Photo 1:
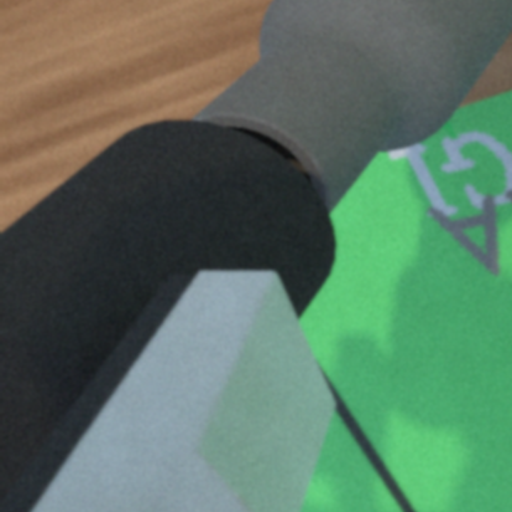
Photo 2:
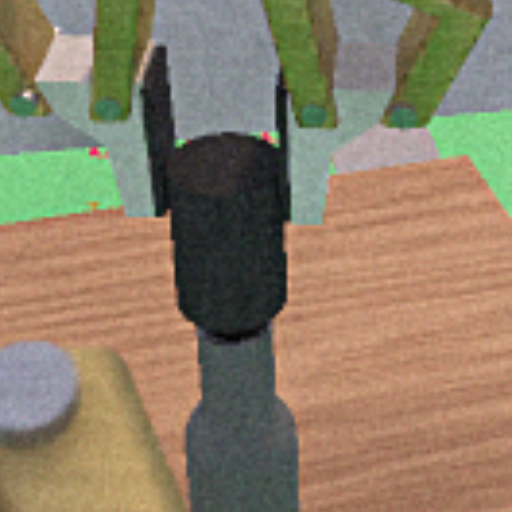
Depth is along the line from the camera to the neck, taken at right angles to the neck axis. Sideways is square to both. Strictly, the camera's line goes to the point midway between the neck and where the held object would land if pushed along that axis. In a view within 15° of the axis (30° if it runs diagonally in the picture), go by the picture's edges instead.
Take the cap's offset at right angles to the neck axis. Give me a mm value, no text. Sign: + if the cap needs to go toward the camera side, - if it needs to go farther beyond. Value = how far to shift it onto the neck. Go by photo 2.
-1
